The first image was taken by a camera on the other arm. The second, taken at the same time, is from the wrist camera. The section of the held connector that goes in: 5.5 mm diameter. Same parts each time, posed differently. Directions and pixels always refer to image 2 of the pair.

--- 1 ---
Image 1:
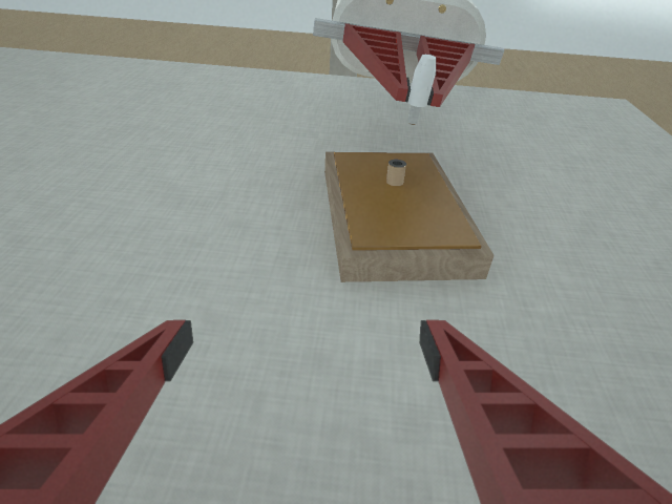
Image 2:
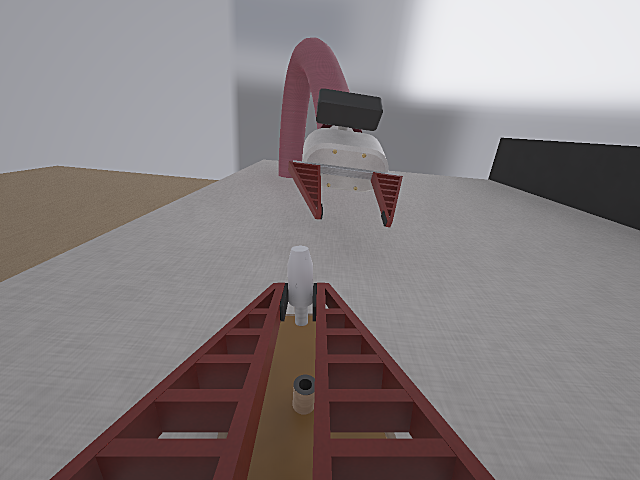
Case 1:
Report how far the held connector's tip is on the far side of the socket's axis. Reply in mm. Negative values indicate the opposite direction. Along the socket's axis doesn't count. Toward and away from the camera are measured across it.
6.9
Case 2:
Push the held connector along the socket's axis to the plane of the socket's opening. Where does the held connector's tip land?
(298, 371)
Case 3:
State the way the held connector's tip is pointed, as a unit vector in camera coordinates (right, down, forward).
[0.00, 0.95, 0.32]
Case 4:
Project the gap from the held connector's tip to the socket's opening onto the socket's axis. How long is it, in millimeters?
26.8 mm

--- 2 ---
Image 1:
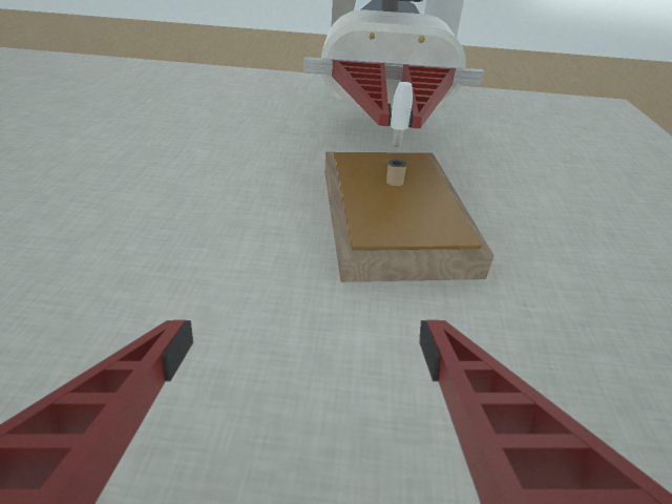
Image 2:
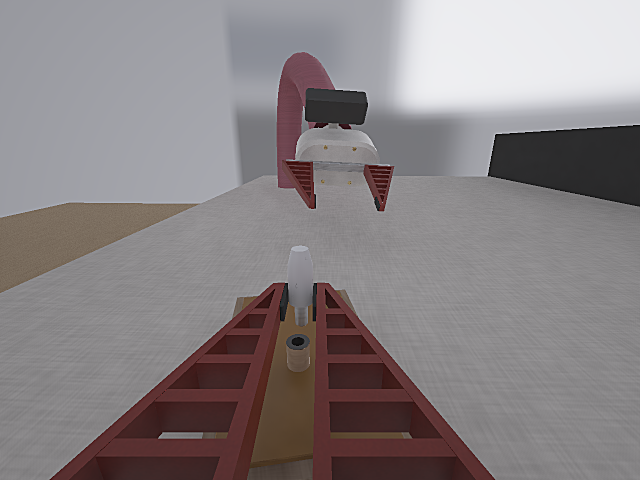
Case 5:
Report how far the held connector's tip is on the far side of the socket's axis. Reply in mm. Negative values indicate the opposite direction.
-1.7
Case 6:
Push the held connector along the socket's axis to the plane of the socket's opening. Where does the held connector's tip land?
(302, 343)
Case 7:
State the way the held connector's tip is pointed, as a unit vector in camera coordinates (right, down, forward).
[0.00, 0.95, 0.32]
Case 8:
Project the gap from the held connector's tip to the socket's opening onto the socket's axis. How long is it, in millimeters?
10.3 mm
